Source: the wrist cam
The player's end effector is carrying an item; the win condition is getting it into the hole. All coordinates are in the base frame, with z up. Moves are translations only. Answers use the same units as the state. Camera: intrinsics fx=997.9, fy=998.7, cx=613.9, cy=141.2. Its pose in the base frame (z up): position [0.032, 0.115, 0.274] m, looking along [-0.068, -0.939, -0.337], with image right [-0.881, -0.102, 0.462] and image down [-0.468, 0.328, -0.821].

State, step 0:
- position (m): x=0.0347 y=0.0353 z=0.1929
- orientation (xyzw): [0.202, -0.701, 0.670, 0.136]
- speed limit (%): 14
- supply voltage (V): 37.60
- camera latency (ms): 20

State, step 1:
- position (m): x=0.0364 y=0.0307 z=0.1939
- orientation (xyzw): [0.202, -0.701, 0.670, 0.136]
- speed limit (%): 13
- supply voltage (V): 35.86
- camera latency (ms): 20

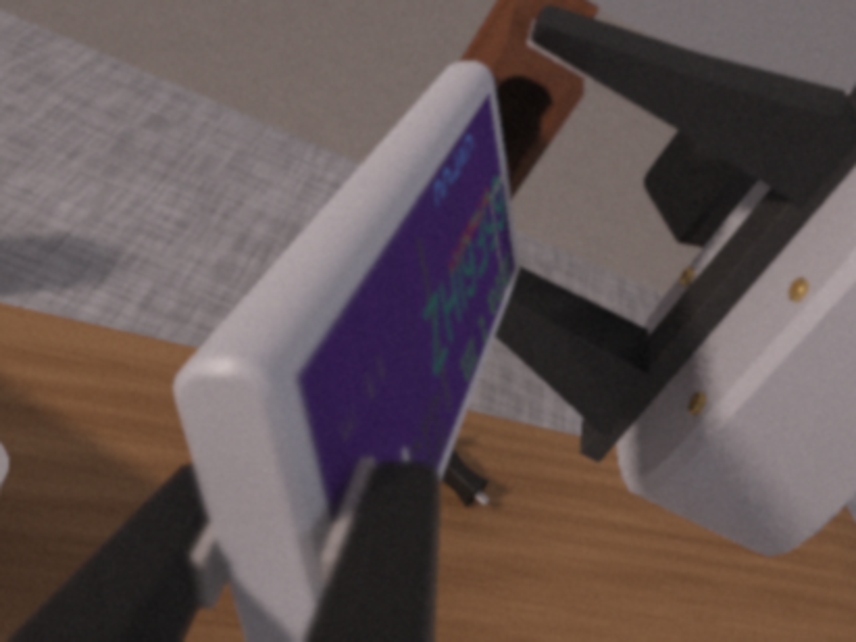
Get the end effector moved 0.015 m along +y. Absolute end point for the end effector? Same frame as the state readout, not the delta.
x=0.0364 y=0.0457 z=0.1939
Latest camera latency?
20 ms
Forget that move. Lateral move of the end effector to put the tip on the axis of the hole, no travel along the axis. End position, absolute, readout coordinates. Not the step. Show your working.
Now at x=0.0364 y=0.0307 z=0.1939
Move by x=0.0005 y=-0.0002 z=-0.0036
x: 0.0364 + 0.0005 = 0.0369
y: 0.0307 - 0.0002 = 0.0305
z: 0.1939 - 0.0036 = 0.1903
Final answer: x=0.0369 y=0.0305 z=0.1903
